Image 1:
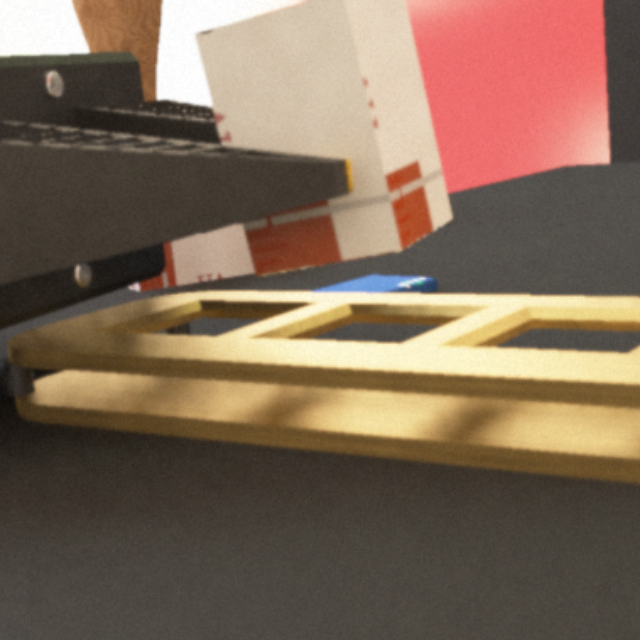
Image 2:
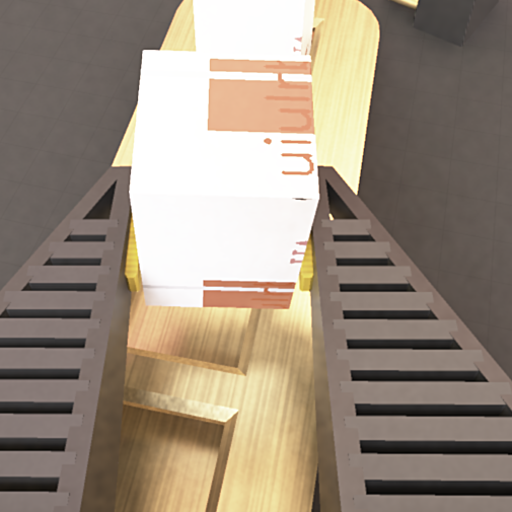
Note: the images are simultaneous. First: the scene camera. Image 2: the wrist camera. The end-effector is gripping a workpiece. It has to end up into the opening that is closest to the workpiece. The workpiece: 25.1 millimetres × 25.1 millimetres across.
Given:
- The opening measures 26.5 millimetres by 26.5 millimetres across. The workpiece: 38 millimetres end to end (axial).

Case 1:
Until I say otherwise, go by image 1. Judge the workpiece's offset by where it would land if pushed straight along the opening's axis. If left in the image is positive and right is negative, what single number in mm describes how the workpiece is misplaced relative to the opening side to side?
+1.2 mm
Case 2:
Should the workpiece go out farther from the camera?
Yes
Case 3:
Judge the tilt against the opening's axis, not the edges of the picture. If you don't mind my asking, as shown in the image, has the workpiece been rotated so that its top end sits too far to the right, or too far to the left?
Its top end sits 8° too far to the left.
